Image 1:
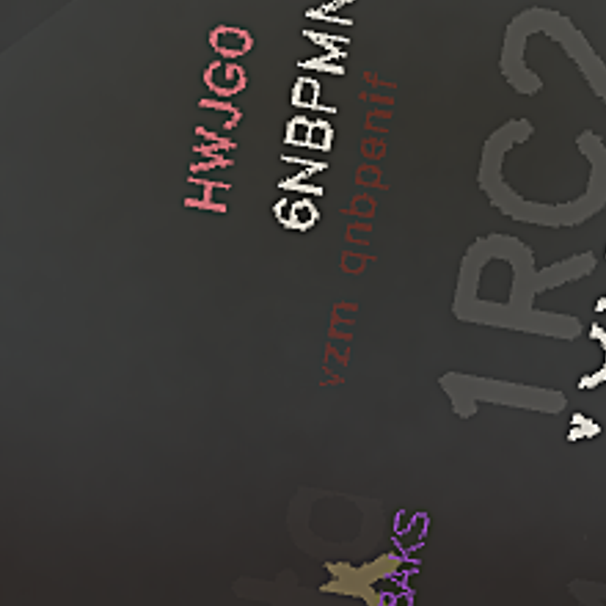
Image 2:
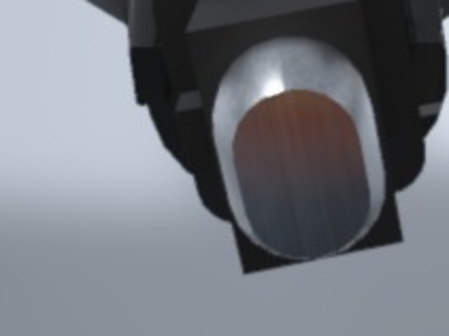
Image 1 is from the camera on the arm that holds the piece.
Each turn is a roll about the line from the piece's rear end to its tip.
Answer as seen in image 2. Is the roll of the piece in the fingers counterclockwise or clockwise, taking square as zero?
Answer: Counterclockwise

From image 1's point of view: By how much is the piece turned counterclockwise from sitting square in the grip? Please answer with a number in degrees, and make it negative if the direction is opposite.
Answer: -10.3

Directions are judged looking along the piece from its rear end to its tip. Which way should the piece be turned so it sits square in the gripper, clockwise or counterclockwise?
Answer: Counterclockwise

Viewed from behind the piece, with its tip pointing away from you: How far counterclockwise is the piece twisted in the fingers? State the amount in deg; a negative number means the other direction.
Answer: -10.3
